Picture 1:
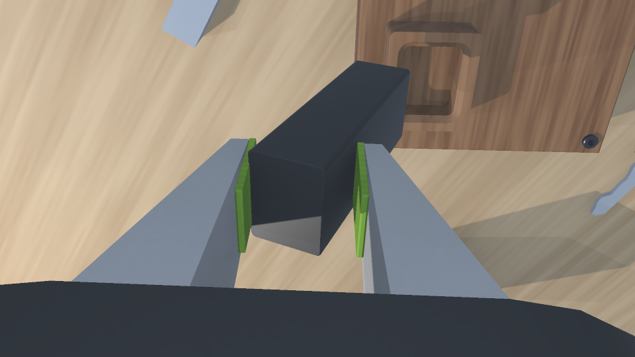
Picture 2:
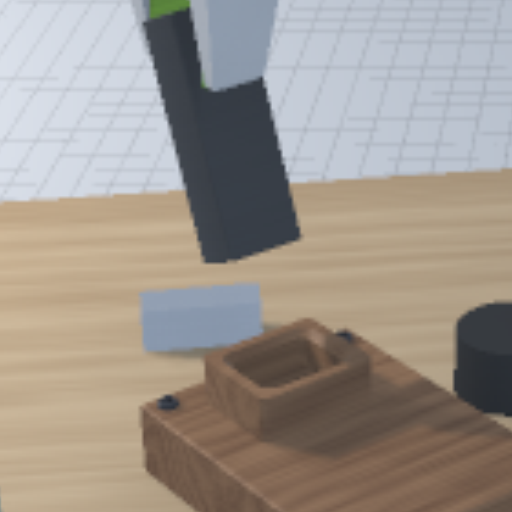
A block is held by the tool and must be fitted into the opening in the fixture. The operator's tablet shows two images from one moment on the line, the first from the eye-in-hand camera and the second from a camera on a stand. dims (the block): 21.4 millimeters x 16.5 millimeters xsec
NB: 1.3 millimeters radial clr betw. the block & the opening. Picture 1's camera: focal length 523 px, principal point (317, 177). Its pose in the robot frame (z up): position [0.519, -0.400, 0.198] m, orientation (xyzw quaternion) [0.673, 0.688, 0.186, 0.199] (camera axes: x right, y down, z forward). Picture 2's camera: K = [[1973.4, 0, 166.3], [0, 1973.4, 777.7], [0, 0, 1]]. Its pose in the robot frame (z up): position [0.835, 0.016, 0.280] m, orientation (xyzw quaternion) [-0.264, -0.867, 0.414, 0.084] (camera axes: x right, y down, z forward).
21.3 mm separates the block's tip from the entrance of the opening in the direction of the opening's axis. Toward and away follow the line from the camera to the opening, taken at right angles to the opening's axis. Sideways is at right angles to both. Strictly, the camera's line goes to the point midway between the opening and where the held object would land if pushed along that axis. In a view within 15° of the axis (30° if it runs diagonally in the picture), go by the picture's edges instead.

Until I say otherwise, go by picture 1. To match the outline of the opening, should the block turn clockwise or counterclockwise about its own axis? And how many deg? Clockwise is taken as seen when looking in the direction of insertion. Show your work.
Across its leading end, its midline runs from (352, 94) to (406, 105)
Matched to the opening, that would run from (352, 95) to (406, 104)
So it's rolled about 1° clockwise
Answer: Counterclockwise, 1°

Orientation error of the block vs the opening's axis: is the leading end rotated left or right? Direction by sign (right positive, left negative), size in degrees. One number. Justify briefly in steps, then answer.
Leading end at (378, 99)
50 mm back along its center line: (307, 180)
If it were straight, that would be at (396, 193)
The difference has a component of 81.3 px left
At about 4.64 px/mm, that's 81.3 / 4.64 = 17.5 mm
Its tail end leans asin(17.5 / 50) = 20° that way, so its leading end points right
Answer: 20

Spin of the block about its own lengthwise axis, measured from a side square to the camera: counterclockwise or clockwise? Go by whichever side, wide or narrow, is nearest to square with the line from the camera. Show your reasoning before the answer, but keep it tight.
Across its leading end, its midline runs from (352, 94) to (406, 105)
Square to the camera, that would run from (357, 80) to (399, 118)
So it's rolled about 33° counterclockwise
Answer: Counterclockwise

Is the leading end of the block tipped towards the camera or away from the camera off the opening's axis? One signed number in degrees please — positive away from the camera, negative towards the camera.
9

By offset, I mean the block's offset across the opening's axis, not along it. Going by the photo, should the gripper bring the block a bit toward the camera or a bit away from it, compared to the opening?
A bit away from the camera, 9.9 mm.

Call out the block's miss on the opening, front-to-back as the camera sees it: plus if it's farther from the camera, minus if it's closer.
-9.9 mm
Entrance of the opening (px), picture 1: (430, 84)
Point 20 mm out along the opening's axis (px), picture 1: (441, 109)
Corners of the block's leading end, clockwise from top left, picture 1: (354, 59), (410, 69), (401, 138), (349, 127)
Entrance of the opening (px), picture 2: (286, 357)
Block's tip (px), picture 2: (252, 251)
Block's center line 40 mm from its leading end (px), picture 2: (213, 92)
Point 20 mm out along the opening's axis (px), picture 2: (284, 285)
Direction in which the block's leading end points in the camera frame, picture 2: [0.26, 0.91, 0.33]
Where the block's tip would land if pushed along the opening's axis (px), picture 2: (256, 326)
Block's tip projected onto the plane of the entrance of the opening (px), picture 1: (373, 73)
